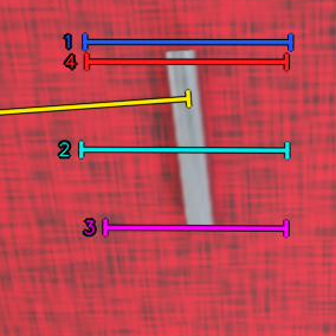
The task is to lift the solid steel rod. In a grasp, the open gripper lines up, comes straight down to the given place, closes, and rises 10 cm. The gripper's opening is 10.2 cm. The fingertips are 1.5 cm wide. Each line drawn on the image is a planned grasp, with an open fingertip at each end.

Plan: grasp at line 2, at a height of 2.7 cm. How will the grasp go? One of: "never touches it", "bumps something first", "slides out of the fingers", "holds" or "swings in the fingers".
never touches it
